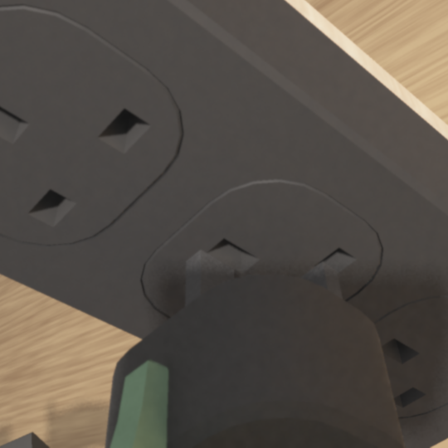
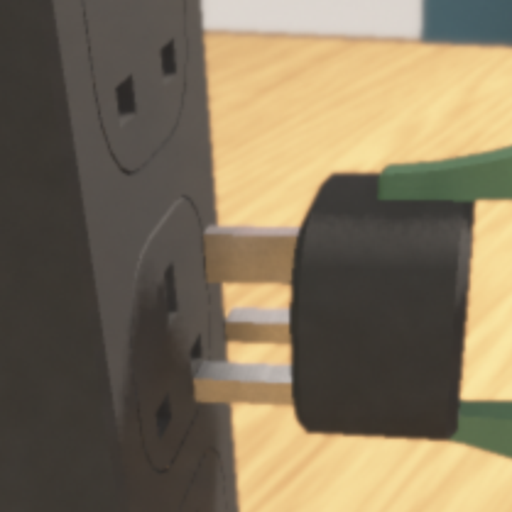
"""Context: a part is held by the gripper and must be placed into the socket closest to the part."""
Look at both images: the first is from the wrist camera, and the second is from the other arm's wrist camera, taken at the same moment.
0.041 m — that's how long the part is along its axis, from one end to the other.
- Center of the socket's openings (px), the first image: (261, 272)
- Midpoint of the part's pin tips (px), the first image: (240, 281)
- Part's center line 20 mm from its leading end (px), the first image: (245, 371)
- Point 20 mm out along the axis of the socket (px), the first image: (269, 356)
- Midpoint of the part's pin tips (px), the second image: (208, 298)
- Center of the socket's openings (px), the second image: (175, 334)
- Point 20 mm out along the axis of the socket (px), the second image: (293, 338)
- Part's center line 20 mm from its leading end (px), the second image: (330, 301)
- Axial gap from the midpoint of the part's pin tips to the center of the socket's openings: 6 mm
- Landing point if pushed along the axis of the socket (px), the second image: (172, 297)
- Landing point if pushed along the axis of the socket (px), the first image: (238, 257)
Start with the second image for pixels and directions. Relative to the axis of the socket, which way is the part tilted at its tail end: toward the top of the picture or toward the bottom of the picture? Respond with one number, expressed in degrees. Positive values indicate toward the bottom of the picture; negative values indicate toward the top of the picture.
0
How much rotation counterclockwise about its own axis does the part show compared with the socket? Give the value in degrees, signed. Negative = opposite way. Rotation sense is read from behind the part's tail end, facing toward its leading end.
-2
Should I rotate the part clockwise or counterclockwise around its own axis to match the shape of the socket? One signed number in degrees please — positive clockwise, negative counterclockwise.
-2
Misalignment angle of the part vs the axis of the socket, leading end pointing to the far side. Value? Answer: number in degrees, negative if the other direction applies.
0
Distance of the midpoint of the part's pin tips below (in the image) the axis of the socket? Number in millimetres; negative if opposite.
-6
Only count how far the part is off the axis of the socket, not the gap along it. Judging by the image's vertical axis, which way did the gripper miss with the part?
Up
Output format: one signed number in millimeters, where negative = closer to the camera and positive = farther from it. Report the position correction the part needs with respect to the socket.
2
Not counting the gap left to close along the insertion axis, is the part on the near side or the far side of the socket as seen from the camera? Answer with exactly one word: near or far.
near
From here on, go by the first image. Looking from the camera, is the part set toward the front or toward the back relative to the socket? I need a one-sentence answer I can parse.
It is set toward the front.
